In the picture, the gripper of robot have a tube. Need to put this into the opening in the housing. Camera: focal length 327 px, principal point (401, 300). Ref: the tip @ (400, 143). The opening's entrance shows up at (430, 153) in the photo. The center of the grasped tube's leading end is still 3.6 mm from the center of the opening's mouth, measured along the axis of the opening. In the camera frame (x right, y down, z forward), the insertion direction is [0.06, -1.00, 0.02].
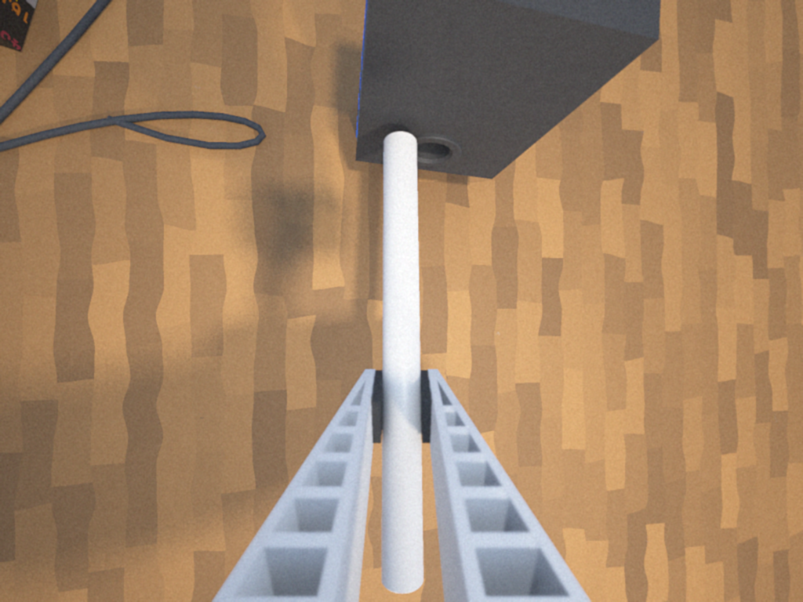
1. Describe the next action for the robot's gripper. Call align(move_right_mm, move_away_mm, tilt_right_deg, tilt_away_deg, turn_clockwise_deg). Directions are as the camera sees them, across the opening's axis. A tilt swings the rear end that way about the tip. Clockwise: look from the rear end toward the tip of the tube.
align(11.8, 14.4, -4, 10, 0)
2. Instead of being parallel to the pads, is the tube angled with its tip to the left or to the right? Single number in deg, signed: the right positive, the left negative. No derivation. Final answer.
0
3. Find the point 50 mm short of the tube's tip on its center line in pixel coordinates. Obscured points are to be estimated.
(400, 276)
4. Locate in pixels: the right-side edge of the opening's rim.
(449, 154)
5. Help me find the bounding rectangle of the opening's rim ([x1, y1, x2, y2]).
[411, 144, 449, 162]
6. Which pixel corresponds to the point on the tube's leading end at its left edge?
(383, 143)
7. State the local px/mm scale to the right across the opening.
2.5
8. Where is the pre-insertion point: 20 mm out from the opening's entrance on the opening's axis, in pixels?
(427, 202)
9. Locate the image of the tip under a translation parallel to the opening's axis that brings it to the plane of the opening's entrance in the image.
(400, 133)
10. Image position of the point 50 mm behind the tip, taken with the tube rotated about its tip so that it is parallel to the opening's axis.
(391, 280)
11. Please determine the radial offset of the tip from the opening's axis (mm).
18.6 mm
